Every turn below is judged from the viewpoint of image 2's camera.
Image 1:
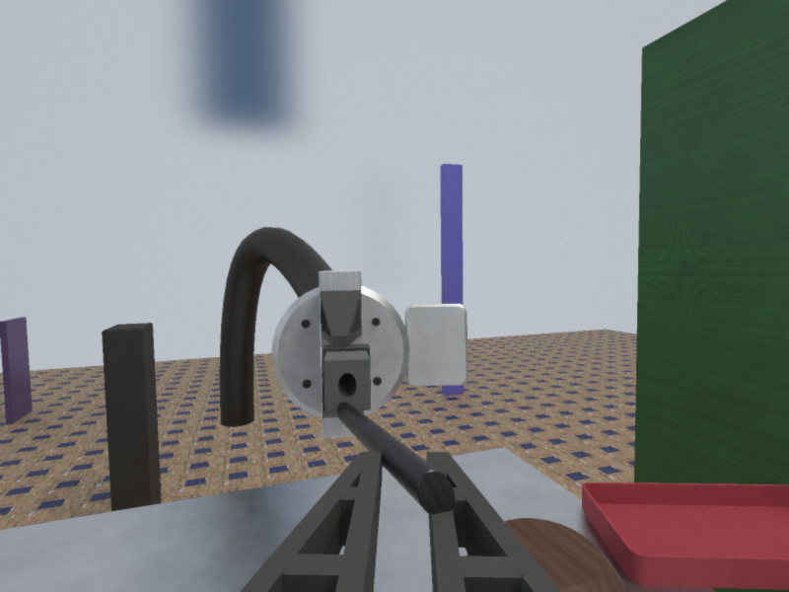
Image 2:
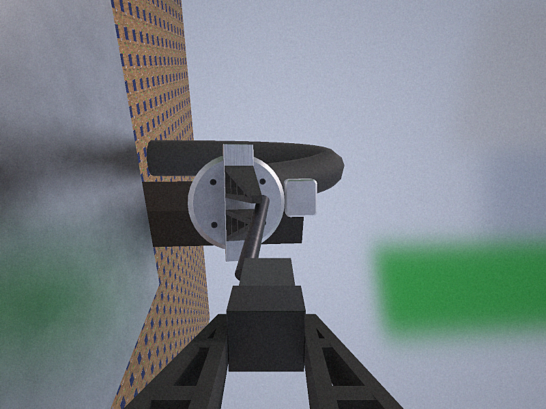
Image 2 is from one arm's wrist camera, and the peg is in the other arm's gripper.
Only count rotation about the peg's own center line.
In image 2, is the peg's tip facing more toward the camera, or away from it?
Toward
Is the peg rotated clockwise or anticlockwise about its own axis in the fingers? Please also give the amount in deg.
Clockwise, 28°
